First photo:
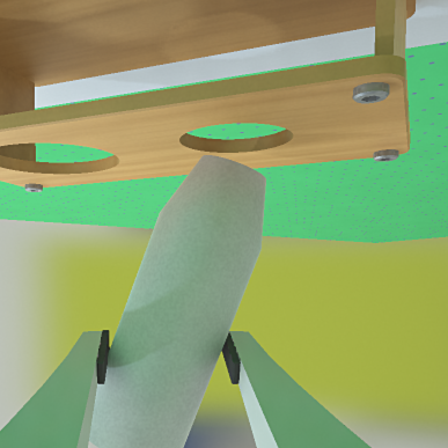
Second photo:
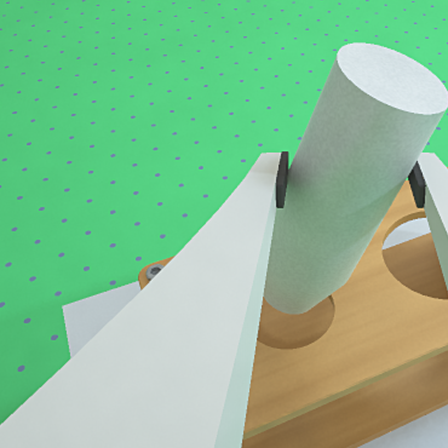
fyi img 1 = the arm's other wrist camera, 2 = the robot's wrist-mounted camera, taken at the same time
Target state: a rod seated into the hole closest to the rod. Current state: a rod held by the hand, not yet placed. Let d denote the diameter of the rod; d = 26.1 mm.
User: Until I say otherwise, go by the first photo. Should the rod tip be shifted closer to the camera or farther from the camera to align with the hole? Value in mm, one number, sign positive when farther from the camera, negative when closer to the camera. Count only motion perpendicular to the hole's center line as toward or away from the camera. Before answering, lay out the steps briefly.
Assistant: The first photo: tip at (233, 168), hole at (235, 139)
The second photo: tip at (288, 290), hole at (288, 309)
Let g be the gap along the axis, d the offset away from the first photo's camera, and s the offset to the right in the first photo
s ≈ -0.3 mm
In the first photo it looks 6.6 mm out along the axis: 0.97 g + 0.24 d = 6.6
In the second photo it looks 5.1 mm out along the axis: 0.6 g + 0.8 d - 0.04 s = 5.1
Solving: g = 6.4 mm, d = 1.5 mm
Answer: -1.5
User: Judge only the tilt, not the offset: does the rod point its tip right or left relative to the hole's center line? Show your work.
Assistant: Tip at (233, 168)
50 mm back along its center line: (160, 363)
If it were straight, that would be at (231, 376)
The difference has a component of 70.8 px left
At about 4.04 px/mm, that's 70.8 / 4.04 = 17.5 mm
Its rear end leans asin(17.5 / 50) = 20° that way, so its tip points right
Answer: right
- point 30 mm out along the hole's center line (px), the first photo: (233, 268)
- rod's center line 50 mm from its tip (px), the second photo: (354, 156)
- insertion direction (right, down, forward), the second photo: [0.00, 0.76, 0.65]
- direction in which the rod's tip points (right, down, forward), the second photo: [-0.35, 0.74, 0.57]
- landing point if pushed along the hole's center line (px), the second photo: (289, 304)
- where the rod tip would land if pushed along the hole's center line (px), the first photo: (234, 141)
